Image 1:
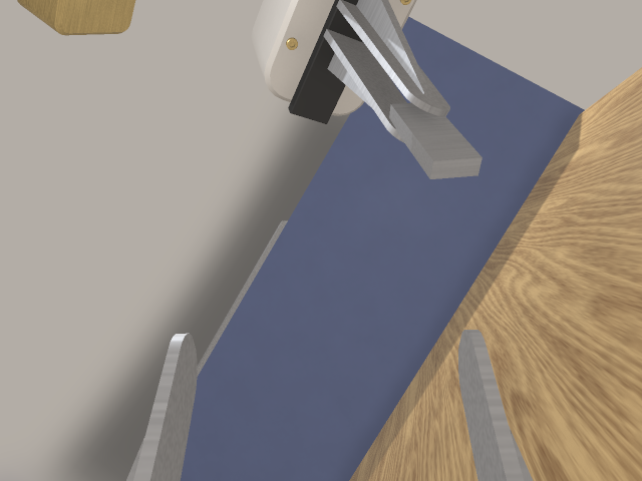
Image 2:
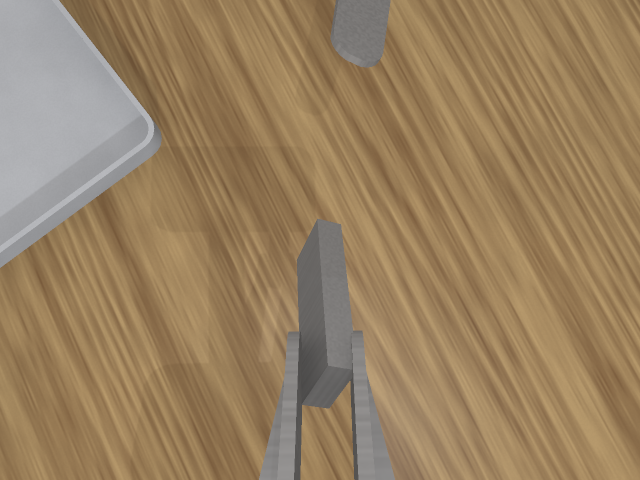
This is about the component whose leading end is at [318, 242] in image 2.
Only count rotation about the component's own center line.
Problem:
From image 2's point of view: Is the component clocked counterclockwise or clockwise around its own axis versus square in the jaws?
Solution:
Clockwise

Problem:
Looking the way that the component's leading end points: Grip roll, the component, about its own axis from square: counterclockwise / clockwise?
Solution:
Clockwise
